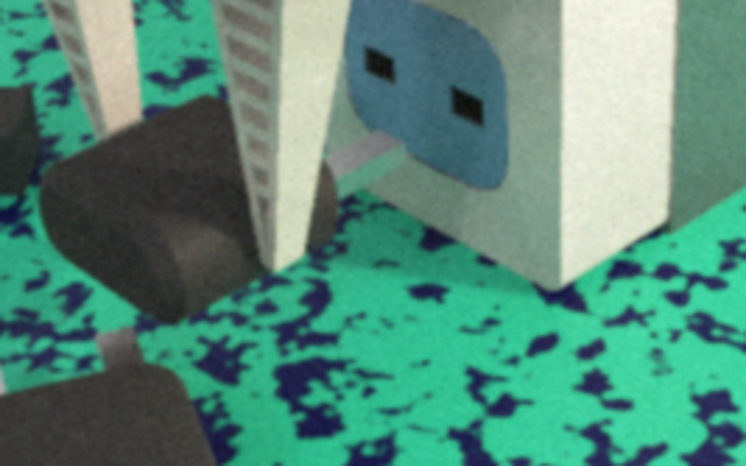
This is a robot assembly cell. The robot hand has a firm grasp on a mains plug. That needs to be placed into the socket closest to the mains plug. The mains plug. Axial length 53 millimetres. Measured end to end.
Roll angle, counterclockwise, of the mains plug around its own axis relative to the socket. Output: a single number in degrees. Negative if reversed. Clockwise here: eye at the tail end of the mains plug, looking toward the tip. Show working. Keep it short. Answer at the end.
Across its tip, its midline runs from (349, 112) to (350, 132)
Matched to the socket, that would run from (349, 112) to (350, 132)
So it's rolled about 0°
Final answer: 0

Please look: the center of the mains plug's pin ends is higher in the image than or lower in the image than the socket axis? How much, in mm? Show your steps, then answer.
Tip at (349, 122), socket at (422, 85)
Gap along the axis ≈ 17.2 mm
Pushed straight in, it lands at (422, 85)
Its miss has a component of 0.1 px down in the image
Scale that way ≈ 5.7 px/mm
Offset = 0.1 / 5.7 = 0.0 mm
Final answer: 0.0 mm
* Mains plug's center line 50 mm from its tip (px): (110, 243)
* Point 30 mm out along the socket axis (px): (292, 151)
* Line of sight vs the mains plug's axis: 56°
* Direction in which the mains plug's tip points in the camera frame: [0.74, -0.37, 0.56]
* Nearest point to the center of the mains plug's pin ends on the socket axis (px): (349, 122)
